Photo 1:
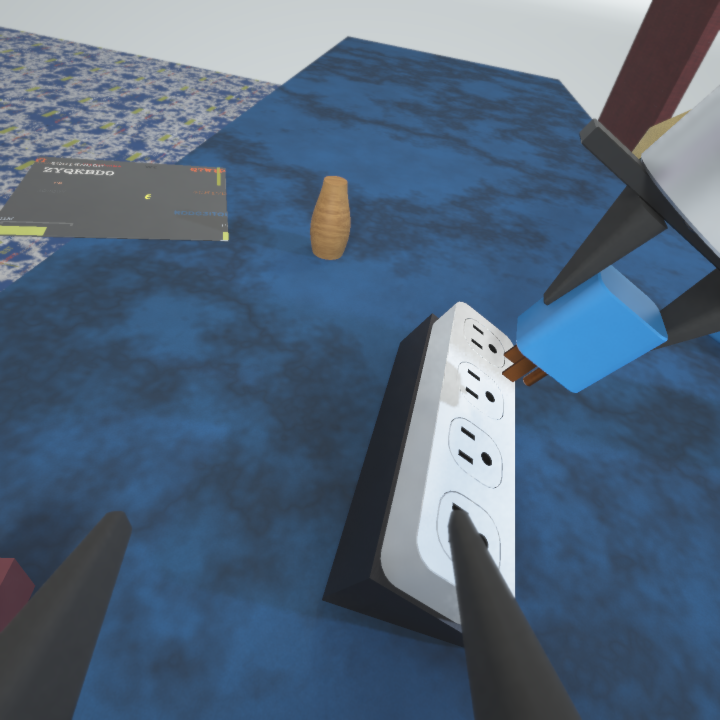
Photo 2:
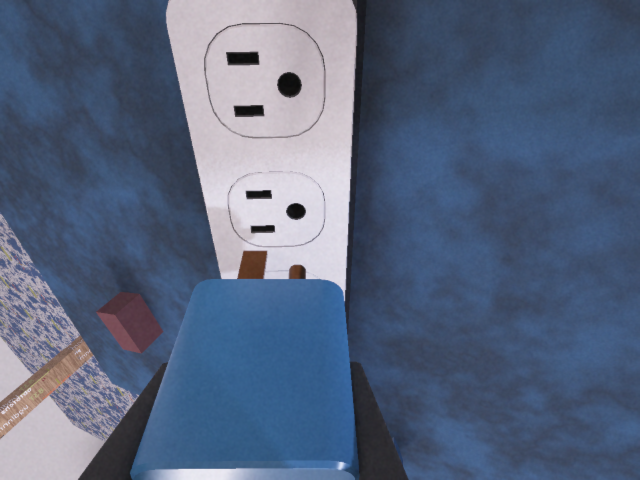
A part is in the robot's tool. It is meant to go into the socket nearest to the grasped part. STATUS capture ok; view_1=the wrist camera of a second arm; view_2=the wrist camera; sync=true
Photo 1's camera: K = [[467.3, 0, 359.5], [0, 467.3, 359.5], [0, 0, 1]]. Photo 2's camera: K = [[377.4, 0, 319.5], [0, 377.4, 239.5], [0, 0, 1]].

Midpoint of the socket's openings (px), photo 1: [481, 389]
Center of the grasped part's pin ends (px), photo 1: [516, 374]
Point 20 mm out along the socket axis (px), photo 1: [513, 367]
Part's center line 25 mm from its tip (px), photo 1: [563, 342]
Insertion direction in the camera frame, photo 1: [-0.56, 0.54, 0.63]
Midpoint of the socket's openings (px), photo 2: [277, 212]
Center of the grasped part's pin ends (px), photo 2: [276, 269]
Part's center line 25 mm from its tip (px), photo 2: [267, 344]
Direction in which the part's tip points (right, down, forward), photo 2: [-0.01, -0.61, 0.79]
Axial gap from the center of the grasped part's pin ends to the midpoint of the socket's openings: 21 mm
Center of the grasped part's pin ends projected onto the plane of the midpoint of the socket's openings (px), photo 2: [279, 226]
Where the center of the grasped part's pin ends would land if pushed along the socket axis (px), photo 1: [481, 398]
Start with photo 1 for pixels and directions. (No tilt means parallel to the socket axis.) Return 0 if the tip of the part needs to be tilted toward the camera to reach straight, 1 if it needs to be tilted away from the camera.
0
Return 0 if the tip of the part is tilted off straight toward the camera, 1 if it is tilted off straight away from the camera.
1
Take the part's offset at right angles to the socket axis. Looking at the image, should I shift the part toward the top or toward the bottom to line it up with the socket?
Shift it toward the top of the image.
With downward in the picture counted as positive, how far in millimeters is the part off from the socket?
+3 mm
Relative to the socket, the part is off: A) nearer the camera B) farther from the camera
A
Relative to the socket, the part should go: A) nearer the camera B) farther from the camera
B
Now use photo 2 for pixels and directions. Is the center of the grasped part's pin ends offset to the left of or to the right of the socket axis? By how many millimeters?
1 mm right
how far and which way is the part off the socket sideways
1 mm right
